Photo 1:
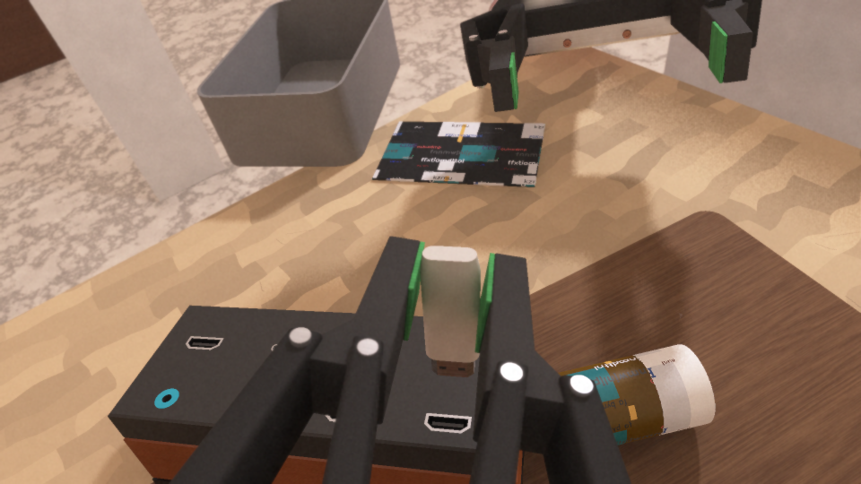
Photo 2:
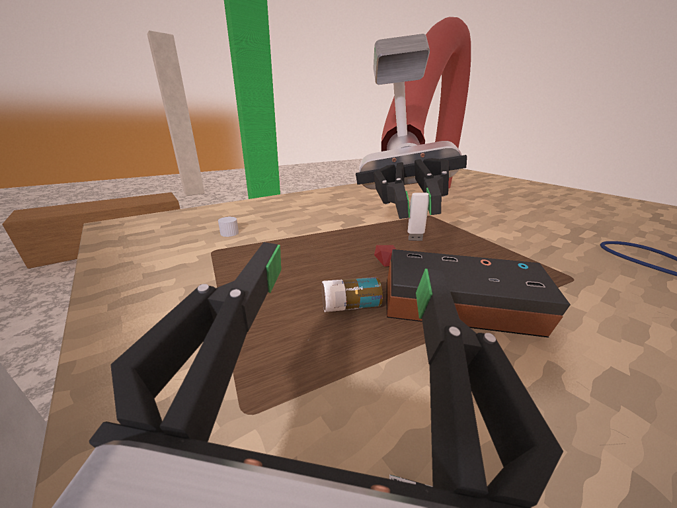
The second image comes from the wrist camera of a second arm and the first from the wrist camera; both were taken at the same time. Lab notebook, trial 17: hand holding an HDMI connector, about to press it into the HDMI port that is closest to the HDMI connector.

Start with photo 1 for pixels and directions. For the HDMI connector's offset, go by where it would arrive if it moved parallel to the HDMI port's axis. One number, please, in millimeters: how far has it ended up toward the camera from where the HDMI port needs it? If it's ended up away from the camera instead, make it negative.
-3.1 mm

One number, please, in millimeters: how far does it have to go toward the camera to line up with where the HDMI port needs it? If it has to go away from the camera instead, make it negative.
+3.1 mm

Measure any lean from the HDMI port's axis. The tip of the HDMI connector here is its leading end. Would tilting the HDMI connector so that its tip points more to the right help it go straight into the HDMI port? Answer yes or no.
yes

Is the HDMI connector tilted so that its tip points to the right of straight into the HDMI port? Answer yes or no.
no

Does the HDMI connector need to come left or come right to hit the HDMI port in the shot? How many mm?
Left, 4.5 mm

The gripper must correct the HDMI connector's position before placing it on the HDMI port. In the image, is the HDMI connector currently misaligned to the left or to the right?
To the right

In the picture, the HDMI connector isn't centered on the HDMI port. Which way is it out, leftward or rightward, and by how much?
Rightward, 4.5 mm
